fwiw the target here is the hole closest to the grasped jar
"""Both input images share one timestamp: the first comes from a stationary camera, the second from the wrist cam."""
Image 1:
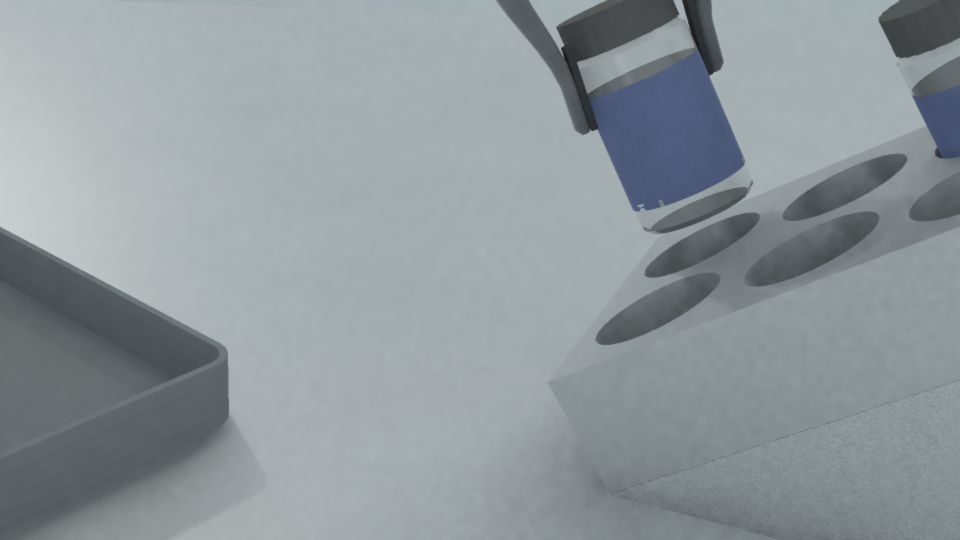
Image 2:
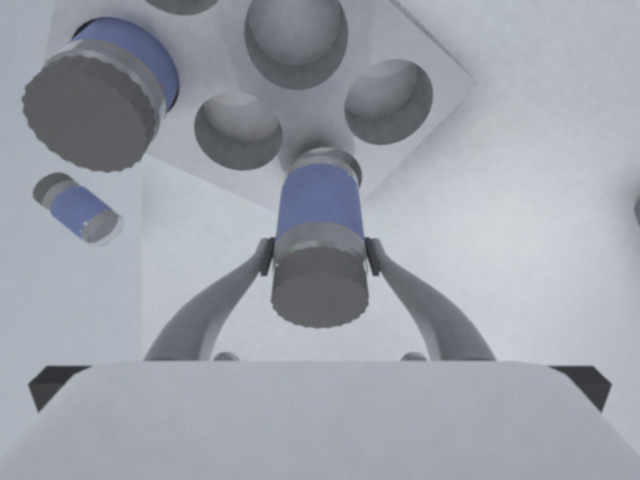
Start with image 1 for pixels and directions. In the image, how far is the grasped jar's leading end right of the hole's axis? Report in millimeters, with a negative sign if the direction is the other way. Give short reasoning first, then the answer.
Leading end at (699,210), hole at (701,244)
Gap along the axis ≈ 11.4 mm
Pushed straight in, it lands at (715,241)
Its miss has a component of 14.1 px right
Scale that way ≈ 3.15 px/mm
Offset = 14.1 / 3.15 = 4.5 mm
=> +4.5
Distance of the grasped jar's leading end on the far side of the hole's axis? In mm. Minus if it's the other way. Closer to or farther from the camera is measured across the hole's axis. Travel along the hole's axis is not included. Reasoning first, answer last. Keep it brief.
Image 1: leading end at (699,210), hole at (701,244)
Image 2: leading end at (319,185), hole at (324,180)
Let g be the gap along the axis, d the offset away from image 1's camera, and s the offset to the right in image 1
s ≈ 4.5 mm
In image 1 it looks 10.0 mm out along the axis: 0.97 g + 0.23 d = 10.0
In image 2 it looks 1.9 mm out along the axis: 0.6 g + 0.75 d - 0.26 s = 1.9
Solving: g = 11.5 mm, d = -5.1 mm
=> -5.1
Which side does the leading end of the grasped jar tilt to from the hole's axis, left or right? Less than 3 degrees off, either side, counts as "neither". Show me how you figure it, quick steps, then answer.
Leading end at (699,210)
50 mm back along its center line: (637,66)
If it were straight, that would be at (626,71)
The difference has a component of 12.3 px right
At about 3.24 px/mm, that's 12.3 / 3.24 = 3.8 mm
Its rear end leans asin(3.8 / 50) = 4° that way, so its leading end points left
=> Left
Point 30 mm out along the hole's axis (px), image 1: (658,163)
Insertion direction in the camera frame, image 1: [0.48, 0.86, 0.18]
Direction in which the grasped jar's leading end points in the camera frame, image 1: [0.41, 0.89, 0.18]
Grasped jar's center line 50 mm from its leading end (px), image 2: (319,259)
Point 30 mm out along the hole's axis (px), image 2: (329,218)
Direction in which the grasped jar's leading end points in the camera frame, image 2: [0.00, -0.72, 0.70]
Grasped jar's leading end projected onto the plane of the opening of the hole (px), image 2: (318,172)
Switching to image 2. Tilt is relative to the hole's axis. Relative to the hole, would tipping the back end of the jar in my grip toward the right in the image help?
Yes
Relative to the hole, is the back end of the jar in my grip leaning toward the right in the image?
No
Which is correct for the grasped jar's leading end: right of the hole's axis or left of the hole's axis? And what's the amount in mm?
Left, 2.6 mm
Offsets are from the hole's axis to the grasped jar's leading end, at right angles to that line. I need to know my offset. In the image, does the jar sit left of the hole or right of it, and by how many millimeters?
Left of it, 2.6 mm
